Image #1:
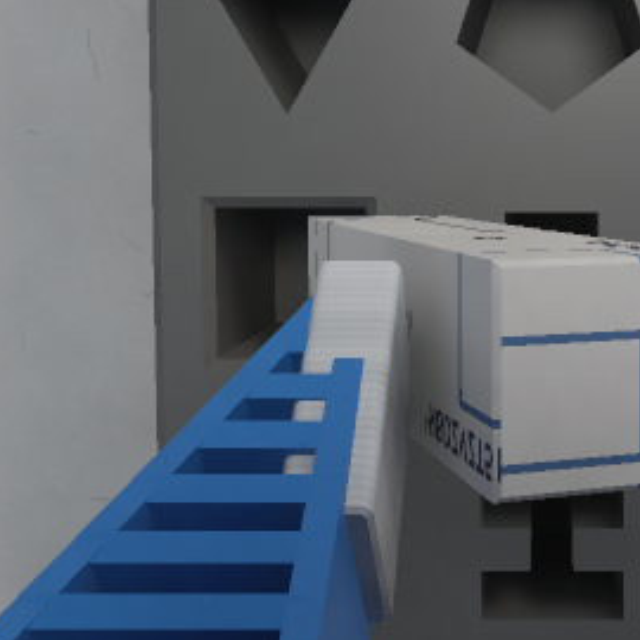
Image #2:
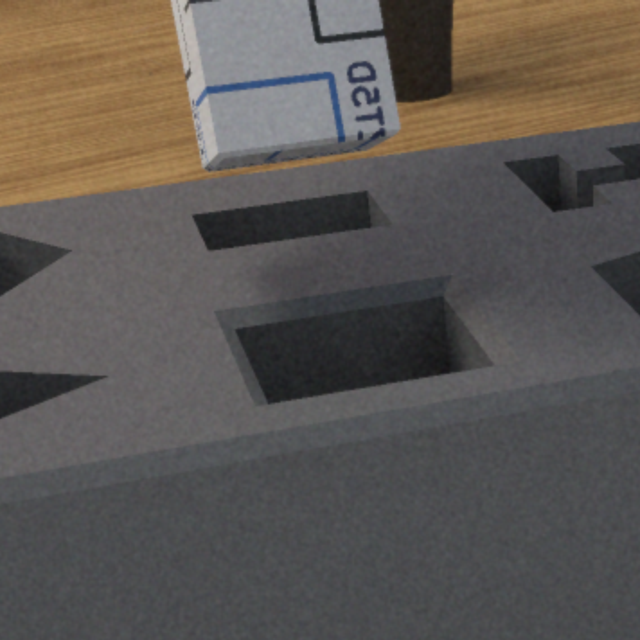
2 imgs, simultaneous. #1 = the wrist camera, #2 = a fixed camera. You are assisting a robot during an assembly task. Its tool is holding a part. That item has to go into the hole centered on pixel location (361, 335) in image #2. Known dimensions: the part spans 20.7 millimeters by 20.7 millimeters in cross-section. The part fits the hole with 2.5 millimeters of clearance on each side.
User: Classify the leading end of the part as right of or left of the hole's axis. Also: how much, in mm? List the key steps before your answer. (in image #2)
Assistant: Tip at (299, 154), hole at (361, 335)
Gap along the axis ≈ 17.0 mm
Pushed straight in, it lands at (316, 289)
Its miss has a component of 39.9 px left
Scale that way ≈ 8.51 px/mm
Offset = 39.9 / 8.51 = 4.7 mm
Answer: Left, 4.7 mm

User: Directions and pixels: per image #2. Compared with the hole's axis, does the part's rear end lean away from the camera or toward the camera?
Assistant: Away

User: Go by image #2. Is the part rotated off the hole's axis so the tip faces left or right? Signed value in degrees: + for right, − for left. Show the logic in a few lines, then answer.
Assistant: Tip at (299, 154)
10 mm back along its center line: (283, 68)
If it were straight, that would be at (289, 69)
The difference has a component of 5.4 px left
At about 8.72 px/mm, that's 5.4 / 8.72 = 0.6 mm
Its rear end leans asin(0.6 / 10) = 3° that way, so its tip points right
Answer: 3

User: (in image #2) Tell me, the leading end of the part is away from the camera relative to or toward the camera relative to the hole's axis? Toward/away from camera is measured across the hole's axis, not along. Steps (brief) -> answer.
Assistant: Image #2: tip at (299, 154), hole at (361, 335)
Image #1: tip at (375, 283), hole at (289, 284)
Let g be the gap along the axis, d the offset away from image #2's camera, and s the offset to the right in image #2
s ≈ -4.7 mm
In image #2 it looks 21.8 mm out along the axis: 0.93 g + 0.38 d = 21.8
In image #1 it looks -11.7 mm out along the axis: 0.23 g - 0.79 d + 0.57 s = -11.7
Solving: g = 16.8 mm, d = 16.3 mm
Answer: Away
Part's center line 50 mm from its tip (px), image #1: (471, 321)
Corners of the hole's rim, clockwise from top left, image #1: (211, 208), (365, 208), (366, 360), (214, 360)
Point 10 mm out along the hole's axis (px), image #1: (276, 291)
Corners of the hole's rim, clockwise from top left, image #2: (232, 314), (441, 281), (500, 357), (269, 396)
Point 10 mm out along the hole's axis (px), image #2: (352, 252)
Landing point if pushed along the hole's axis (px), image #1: (389, 272)
